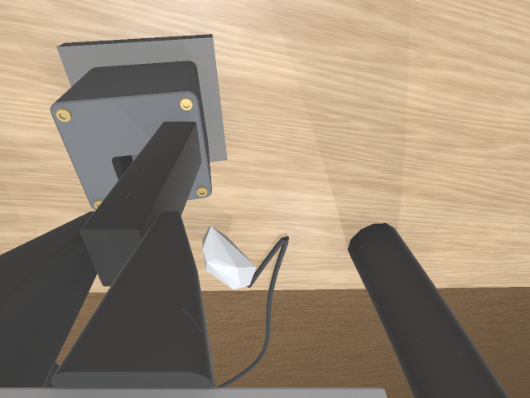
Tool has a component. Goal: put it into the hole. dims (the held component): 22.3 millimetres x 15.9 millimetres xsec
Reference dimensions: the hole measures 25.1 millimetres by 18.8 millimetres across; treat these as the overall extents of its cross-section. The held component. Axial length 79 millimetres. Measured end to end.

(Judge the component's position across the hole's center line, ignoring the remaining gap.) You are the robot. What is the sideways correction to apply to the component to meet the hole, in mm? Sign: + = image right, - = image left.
-18 mm
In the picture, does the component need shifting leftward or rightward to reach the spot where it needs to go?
It needs shifting leftward.
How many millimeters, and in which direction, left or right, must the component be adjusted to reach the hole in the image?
18 mm, left
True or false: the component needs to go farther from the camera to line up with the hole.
True
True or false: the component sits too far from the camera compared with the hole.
False
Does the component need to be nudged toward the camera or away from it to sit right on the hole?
Away from it
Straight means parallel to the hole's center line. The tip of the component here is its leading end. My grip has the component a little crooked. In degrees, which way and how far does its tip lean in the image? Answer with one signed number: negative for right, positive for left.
-11°
